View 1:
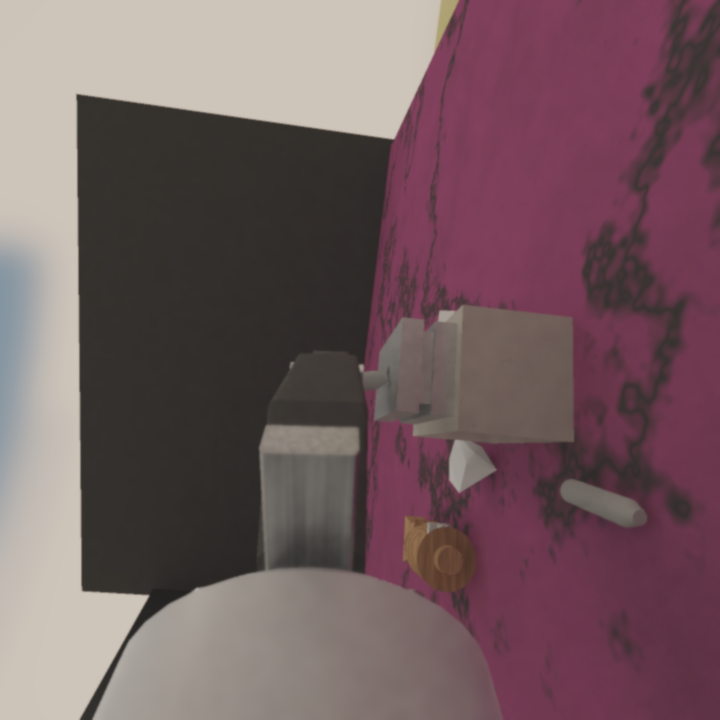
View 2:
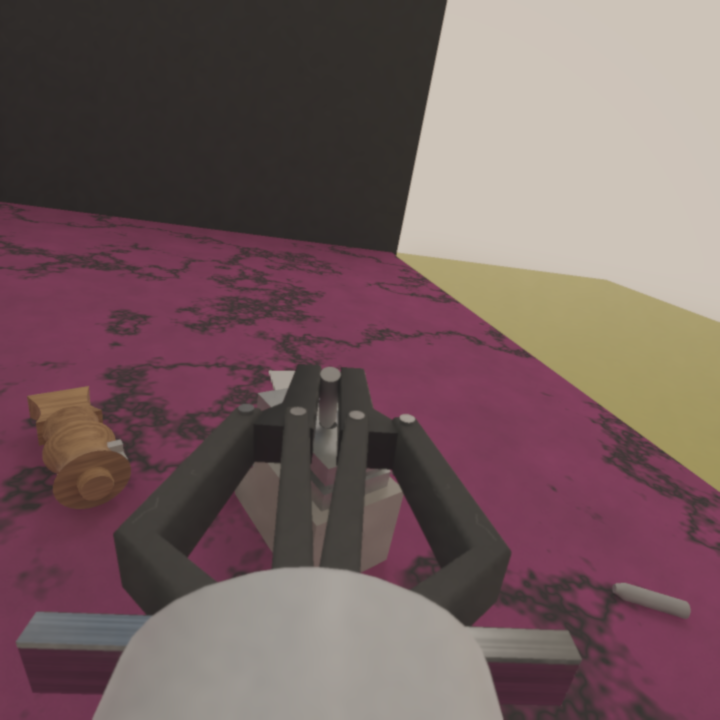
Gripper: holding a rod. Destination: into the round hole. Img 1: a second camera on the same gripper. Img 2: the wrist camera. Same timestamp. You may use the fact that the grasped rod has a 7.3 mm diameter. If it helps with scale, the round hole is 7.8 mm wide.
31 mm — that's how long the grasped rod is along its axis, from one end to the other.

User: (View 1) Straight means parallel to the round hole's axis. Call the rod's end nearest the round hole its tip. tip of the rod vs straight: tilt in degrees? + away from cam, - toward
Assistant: +18°
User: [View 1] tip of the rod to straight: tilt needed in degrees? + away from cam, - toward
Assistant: -18°
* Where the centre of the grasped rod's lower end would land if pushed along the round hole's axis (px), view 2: (326, 426)
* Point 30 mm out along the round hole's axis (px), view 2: (338, 359)
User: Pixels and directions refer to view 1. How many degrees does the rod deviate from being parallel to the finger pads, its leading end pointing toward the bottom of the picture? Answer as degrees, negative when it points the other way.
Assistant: 0
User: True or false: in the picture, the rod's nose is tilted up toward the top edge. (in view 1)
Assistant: True
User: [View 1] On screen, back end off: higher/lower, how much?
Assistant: Lower, 13°
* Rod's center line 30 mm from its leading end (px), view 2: (330, 375)
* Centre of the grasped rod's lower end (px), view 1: (385, 378)
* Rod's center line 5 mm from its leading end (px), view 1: (374, 380)
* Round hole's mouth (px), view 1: (387, 375)
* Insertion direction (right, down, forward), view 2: [-0.17, 0.90, 0.40]
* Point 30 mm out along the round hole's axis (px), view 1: (312, 367)
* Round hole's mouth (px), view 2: (328, 423)
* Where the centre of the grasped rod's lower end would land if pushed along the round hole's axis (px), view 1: (388, 378)
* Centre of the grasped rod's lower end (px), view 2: (326, 424)
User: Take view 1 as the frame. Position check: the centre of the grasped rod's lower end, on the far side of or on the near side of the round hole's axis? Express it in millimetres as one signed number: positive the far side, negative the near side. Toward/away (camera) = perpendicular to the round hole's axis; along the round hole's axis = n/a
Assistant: -1
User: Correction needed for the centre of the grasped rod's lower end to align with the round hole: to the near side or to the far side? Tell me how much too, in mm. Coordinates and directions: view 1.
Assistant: Far side, 1 mm
